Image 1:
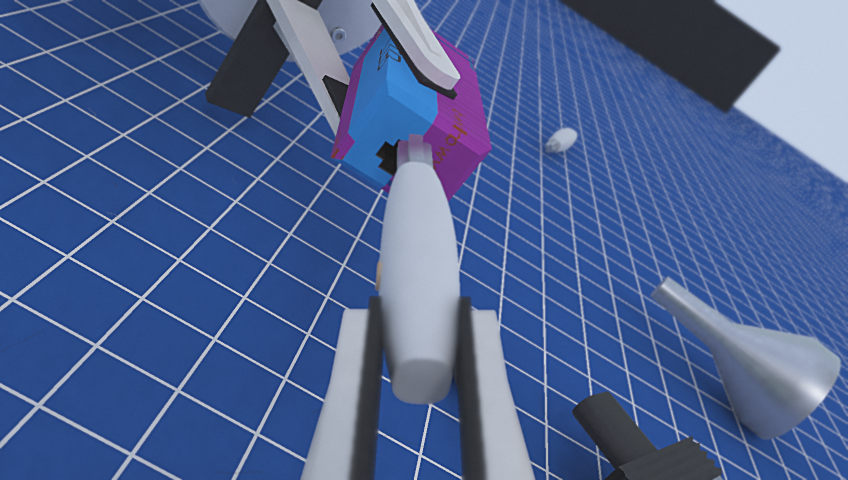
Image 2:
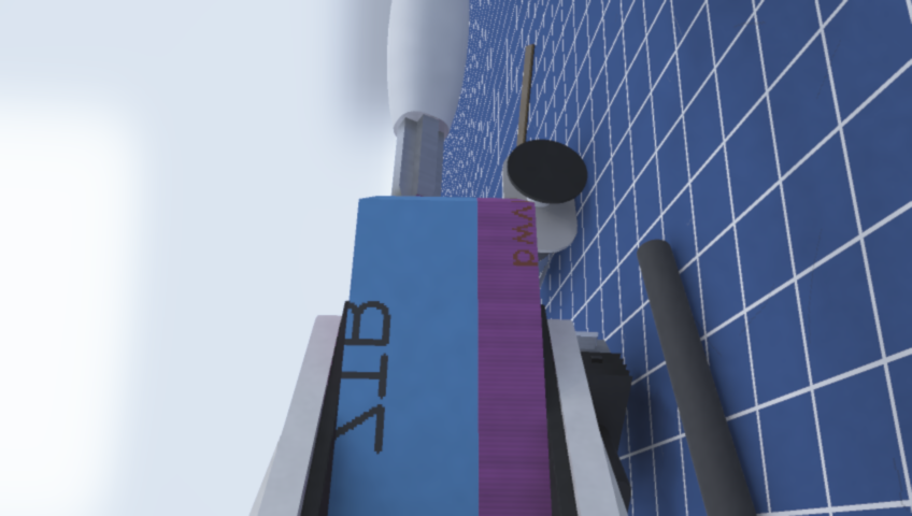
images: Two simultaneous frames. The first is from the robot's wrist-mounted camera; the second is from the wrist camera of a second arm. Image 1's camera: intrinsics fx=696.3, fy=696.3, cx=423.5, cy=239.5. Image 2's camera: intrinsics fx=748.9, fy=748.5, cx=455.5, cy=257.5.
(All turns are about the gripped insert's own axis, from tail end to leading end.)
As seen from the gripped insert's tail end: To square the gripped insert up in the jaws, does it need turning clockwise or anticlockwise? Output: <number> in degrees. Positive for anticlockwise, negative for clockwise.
7
